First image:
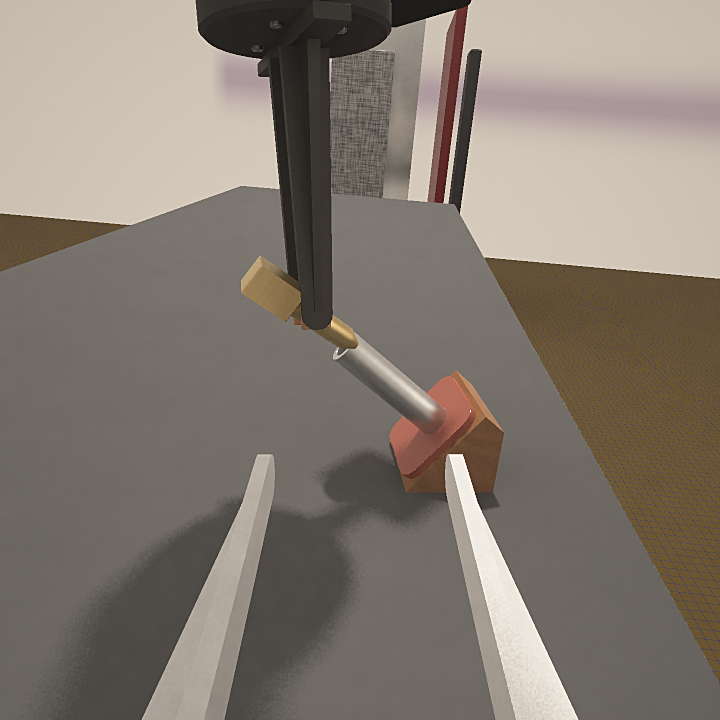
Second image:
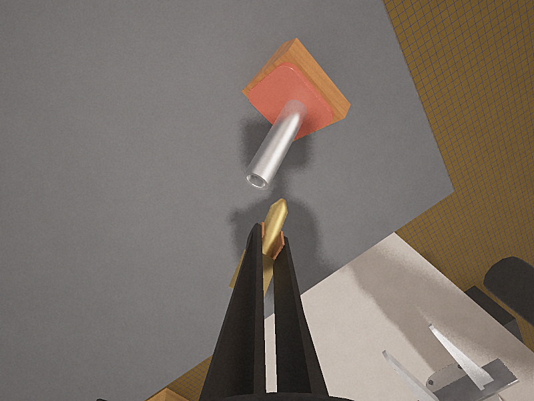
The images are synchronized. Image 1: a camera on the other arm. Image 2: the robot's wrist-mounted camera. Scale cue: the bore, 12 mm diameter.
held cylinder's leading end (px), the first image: (356, 345)
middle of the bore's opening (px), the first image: (344, 345)
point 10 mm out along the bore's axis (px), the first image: (329, 333)
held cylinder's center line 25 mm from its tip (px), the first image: (314, 317)
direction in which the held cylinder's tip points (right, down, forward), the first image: [0.75, 0.51, 0.43]
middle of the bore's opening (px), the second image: (255, 181)
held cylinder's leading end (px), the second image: (283, 199)
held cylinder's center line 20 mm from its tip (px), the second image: (271, 228)
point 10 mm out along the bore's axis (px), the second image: (248, 194)
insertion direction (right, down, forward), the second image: [0.42, -0.81, 0.42]
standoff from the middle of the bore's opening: 2.0 mm
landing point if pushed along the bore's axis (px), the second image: (284, 197)
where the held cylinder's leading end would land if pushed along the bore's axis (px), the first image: (359, 348)
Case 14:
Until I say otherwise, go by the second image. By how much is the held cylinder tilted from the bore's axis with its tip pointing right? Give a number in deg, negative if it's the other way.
-4
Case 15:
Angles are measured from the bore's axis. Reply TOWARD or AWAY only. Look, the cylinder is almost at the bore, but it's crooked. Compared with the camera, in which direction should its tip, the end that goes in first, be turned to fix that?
AWAY
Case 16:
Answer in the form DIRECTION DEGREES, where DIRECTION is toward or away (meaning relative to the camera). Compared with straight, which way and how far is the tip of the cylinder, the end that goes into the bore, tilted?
toward 6
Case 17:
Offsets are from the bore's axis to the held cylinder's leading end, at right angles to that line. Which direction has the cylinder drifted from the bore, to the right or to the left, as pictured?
It has drifted to the right.
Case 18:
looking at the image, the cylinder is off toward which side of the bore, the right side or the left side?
the right side
